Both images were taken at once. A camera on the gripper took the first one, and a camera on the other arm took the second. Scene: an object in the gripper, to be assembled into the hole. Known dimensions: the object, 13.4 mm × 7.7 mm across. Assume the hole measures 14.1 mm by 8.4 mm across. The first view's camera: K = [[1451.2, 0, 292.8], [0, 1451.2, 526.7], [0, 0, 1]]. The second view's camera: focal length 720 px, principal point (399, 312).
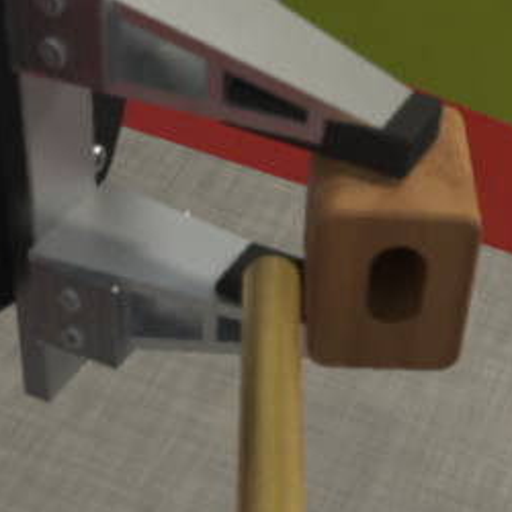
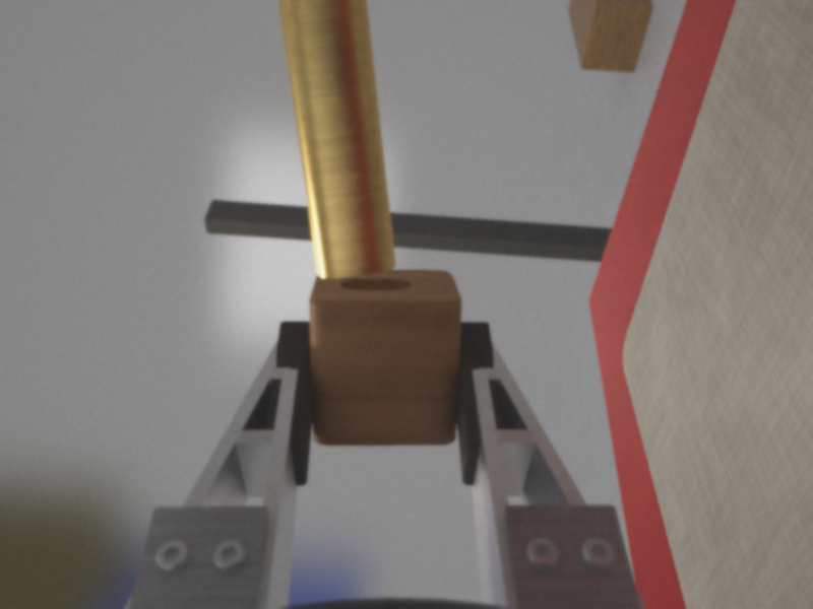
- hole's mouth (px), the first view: (396, 287)
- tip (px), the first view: (271, 298)
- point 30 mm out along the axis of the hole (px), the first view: (410, 426)
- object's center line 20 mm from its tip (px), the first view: (270, 378)
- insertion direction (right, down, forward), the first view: [-0.01, -0.73, 0.69]
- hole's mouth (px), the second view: (376, 283)
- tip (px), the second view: (357, 269)
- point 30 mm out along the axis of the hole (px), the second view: (376, 128)
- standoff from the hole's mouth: 8 mm
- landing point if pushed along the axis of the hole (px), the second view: (357, 313)
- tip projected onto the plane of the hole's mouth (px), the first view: (271, 264)

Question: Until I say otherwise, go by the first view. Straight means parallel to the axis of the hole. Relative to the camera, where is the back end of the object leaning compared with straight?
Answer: Toward the camera

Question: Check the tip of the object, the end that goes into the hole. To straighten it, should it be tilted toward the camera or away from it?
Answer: Toward the camera

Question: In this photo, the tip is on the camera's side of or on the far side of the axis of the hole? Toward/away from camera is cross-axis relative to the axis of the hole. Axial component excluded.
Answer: camera's side

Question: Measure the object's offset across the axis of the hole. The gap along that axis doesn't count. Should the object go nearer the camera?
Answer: No
